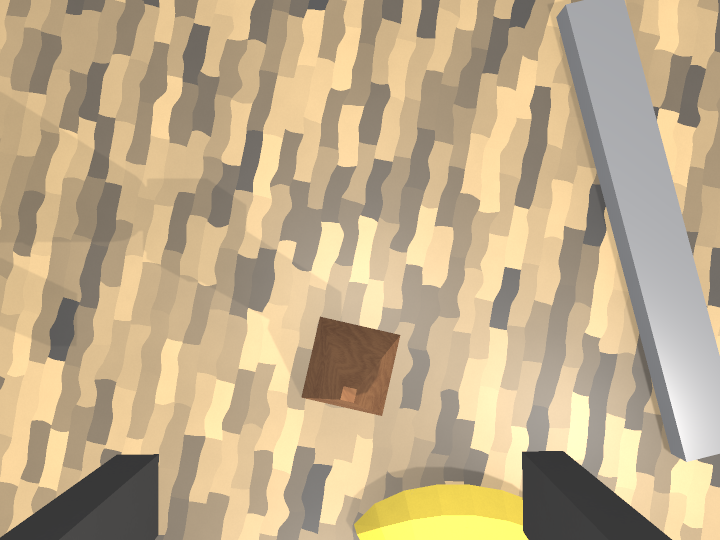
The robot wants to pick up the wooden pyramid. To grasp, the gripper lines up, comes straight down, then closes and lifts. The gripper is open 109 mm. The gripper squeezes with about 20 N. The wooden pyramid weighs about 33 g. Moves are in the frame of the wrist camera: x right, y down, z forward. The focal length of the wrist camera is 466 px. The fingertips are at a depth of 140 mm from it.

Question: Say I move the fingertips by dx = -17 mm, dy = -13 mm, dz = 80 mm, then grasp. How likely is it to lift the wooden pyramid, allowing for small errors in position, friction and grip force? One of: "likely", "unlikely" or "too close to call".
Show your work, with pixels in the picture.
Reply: Open fingertips: (195, 383) and (426, 382)
Their height above the table: 41 mm
Way in: clear.
The fingers overlap it by 26 mm from their tips.
Width at the pads: 22 mm
Once gripped, the pads press on it about 15° from head-on.
Weight: about 33 g
Center of mass: (350, 372), 0 mm horizontally from the middle of where it's gripped
The pads can hold that.
Answer: likely
